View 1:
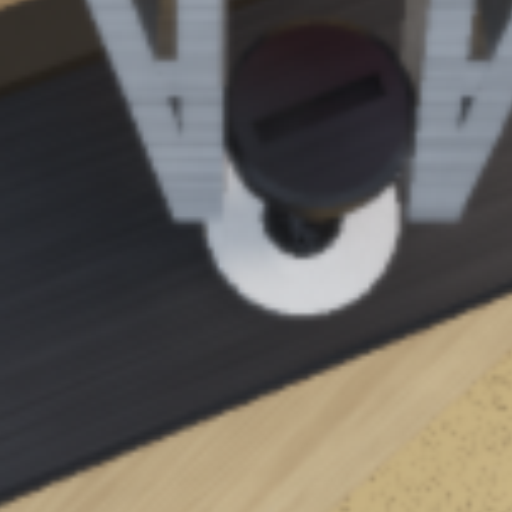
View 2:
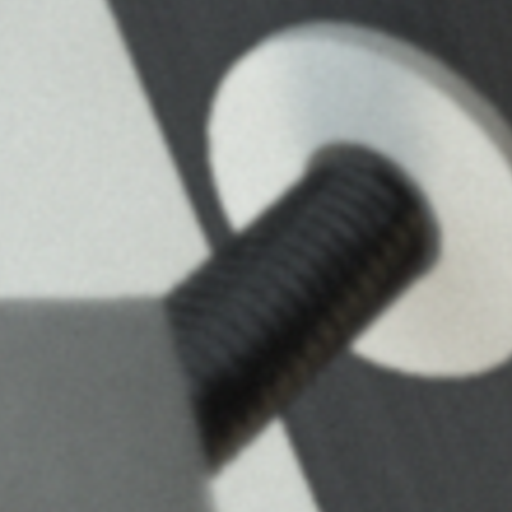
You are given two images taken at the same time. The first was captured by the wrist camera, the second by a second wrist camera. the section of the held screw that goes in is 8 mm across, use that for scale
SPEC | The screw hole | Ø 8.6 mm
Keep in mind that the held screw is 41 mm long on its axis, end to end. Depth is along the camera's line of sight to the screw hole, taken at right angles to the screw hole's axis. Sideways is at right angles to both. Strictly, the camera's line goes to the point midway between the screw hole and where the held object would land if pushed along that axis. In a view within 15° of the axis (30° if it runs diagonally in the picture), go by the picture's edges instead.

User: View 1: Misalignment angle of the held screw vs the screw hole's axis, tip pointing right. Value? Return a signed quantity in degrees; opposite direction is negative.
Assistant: 7.9
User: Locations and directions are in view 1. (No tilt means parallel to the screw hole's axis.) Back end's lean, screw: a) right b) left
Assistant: b
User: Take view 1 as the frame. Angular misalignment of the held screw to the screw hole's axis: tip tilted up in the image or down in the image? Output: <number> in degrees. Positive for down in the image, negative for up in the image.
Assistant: 5.5
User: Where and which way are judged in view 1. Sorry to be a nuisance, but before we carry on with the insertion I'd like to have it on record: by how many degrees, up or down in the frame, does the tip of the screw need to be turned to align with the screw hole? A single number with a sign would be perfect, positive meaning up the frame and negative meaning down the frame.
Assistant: +5.5°
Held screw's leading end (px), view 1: (304, 214)
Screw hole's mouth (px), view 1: (302, 216)
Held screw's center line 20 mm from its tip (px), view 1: (310, 171)
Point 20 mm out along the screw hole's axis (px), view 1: (338, 194)
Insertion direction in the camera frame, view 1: [-0.13, 0.05, 0.99]
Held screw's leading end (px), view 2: (365, 223)
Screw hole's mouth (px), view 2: (370, 213)
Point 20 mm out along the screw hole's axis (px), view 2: (113, 447)
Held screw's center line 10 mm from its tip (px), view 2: (260, 320)
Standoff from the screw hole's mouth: 0.7 mm
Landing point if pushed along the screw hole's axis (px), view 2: (373, 215)
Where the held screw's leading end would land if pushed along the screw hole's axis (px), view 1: (303, 215)
